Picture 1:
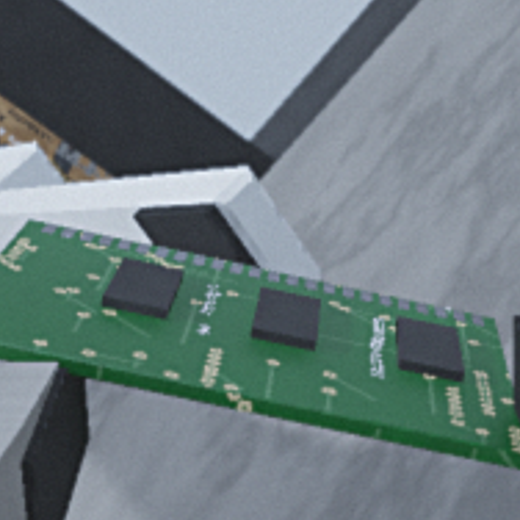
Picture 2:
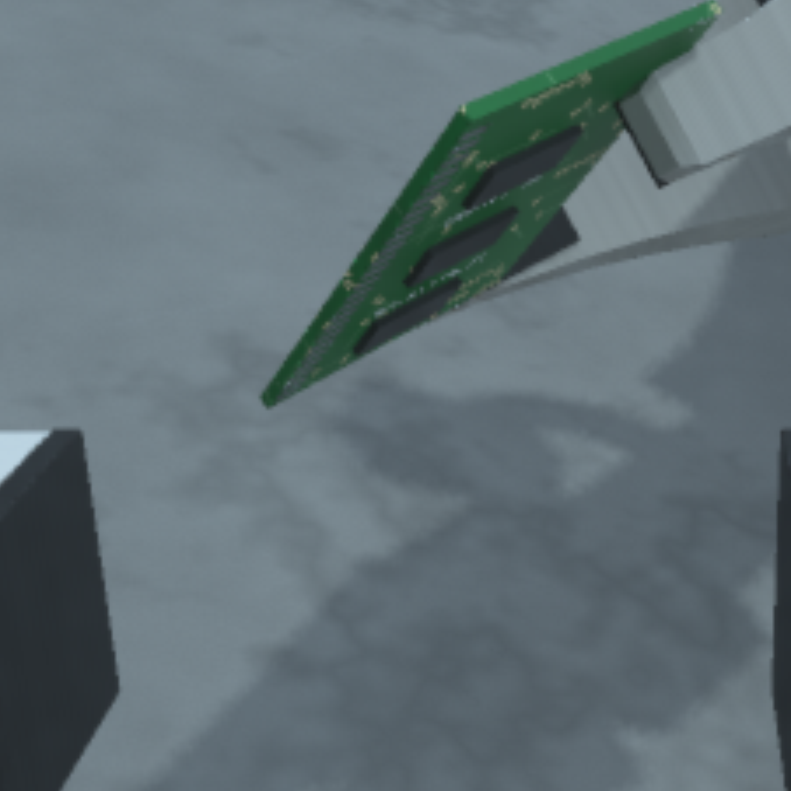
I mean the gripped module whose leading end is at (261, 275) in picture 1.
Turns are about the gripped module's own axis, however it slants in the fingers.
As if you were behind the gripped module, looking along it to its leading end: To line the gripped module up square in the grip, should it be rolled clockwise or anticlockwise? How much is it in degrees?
Anticlockwise, 14 deg
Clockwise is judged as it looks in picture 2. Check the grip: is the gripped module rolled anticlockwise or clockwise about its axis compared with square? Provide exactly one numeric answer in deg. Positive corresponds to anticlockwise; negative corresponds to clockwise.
14
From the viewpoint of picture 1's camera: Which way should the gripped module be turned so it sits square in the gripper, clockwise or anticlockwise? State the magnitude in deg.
Anticlockwise, 14 deg
